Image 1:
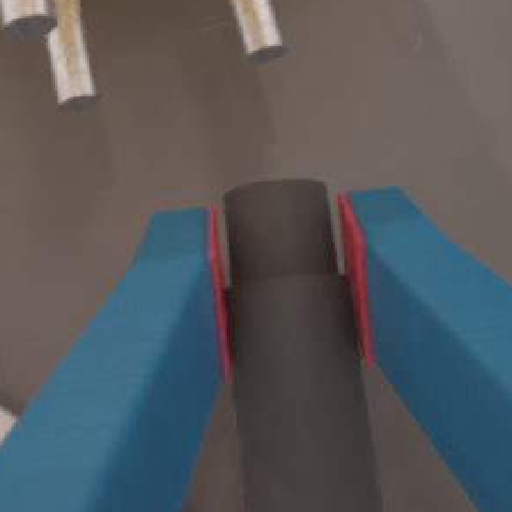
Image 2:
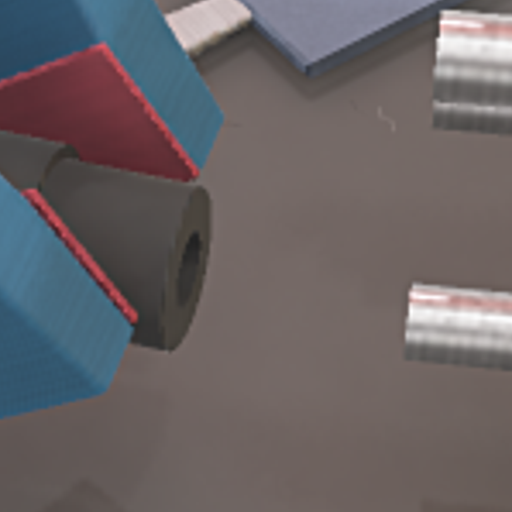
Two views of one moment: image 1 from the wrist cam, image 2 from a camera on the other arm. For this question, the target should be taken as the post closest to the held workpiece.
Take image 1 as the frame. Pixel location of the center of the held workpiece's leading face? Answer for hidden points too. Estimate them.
[274, 190]
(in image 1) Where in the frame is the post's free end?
[266, 54]
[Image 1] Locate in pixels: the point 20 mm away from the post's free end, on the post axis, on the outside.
[300, 168]
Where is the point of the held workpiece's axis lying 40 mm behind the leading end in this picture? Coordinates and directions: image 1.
[308, 472]
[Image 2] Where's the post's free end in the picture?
[407, 321]
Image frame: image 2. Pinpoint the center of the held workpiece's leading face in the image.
[188, 270]
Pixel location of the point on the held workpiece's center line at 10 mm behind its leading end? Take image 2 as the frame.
[92, 250]
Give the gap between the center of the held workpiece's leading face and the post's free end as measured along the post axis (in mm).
22.0 mm
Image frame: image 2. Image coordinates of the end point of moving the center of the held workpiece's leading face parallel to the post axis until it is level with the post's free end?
[411, 292]
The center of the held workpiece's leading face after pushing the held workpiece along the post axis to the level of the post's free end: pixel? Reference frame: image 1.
[238, 64]
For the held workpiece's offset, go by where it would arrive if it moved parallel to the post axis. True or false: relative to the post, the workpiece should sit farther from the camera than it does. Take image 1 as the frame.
False
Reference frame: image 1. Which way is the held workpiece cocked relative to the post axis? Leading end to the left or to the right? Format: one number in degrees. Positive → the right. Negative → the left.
9
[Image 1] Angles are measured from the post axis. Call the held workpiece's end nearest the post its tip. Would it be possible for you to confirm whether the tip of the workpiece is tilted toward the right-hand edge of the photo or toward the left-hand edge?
It is tilted toward the right-hand edge.
